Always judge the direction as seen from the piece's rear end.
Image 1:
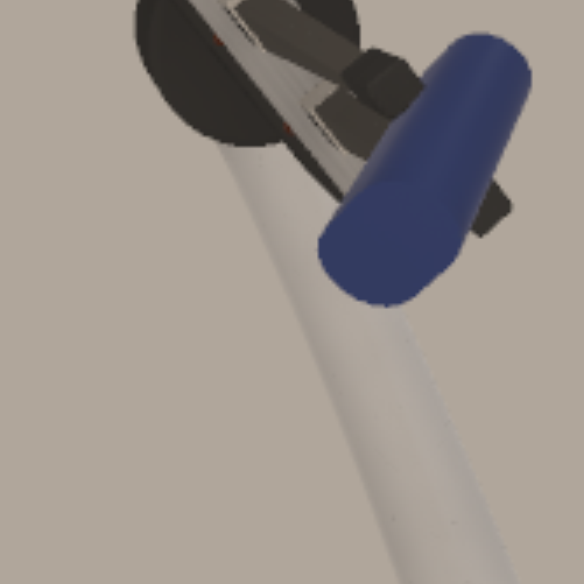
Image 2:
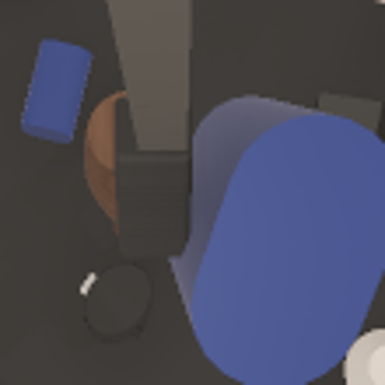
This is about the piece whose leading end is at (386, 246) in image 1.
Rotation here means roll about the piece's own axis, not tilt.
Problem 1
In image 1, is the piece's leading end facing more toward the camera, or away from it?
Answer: toward
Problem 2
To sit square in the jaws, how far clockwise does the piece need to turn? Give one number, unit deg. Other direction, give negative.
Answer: -19
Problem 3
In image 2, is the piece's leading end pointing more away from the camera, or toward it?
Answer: away
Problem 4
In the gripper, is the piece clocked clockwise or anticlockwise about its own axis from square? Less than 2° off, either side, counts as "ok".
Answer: clockwise
